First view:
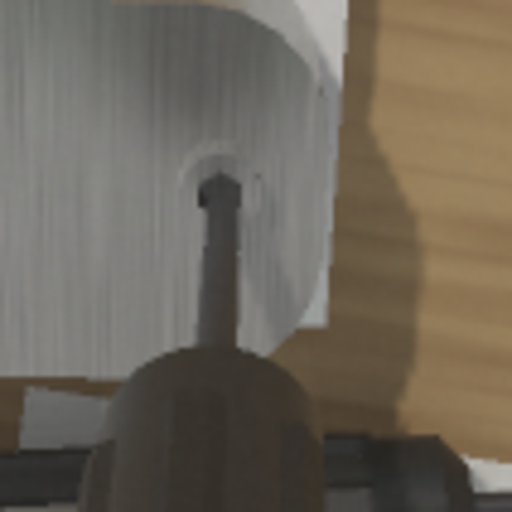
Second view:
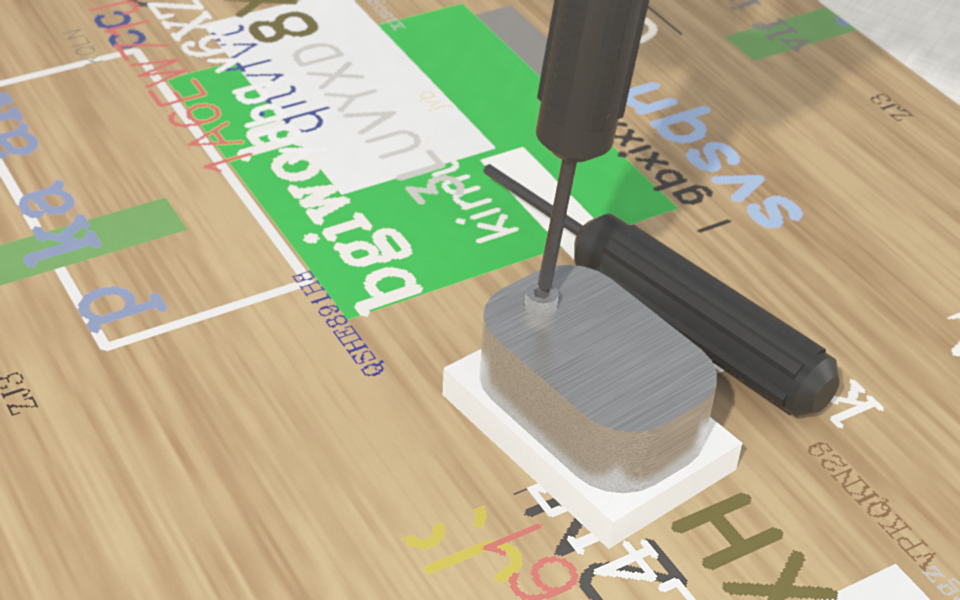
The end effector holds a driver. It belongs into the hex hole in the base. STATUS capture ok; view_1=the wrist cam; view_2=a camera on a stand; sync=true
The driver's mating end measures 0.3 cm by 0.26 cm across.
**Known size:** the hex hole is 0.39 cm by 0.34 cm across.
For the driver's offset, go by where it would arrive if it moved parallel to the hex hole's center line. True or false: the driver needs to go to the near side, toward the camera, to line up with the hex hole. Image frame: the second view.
True
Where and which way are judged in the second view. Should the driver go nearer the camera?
Yes
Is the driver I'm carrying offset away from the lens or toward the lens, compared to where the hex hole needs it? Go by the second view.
It's offset away from the lens.
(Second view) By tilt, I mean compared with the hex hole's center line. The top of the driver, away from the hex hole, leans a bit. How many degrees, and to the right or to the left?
4° to the right
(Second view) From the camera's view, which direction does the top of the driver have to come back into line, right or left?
Left
